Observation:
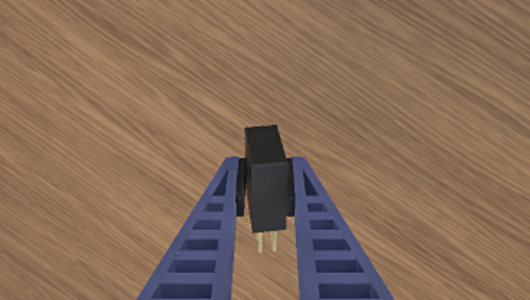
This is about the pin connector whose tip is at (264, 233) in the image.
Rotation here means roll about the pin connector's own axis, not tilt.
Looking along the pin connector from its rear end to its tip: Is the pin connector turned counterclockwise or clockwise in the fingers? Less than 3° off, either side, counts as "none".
counterclockwise
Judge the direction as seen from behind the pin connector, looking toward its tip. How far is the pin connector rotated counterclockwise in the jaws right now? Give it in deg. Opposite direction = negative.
8
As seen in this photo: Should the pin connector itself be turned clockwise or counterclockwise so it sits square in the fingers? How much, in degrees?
8° clockwise
